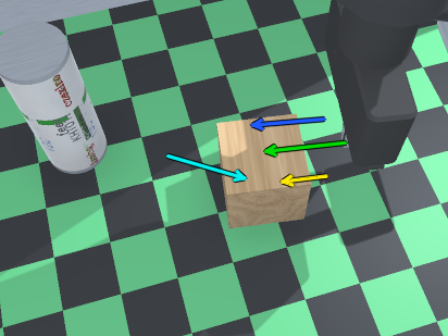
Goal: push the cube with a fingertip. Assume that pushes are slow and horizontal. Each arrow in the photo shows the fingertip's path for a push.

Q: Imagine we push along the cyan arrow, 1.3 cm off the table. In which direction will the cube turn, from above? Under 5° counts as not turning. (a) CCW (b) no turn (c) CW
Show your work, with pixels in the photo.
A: The push goes from [167, 156] to [244, 178].
In the photo, it goes mostly right.
The center of mass is at [261, 172]. Projected to the push's height, it's at [261, 183].
The push's line passes through the center of mass.
Pushing right, through the center of mass, slides it with almost no turn.
Answer: b
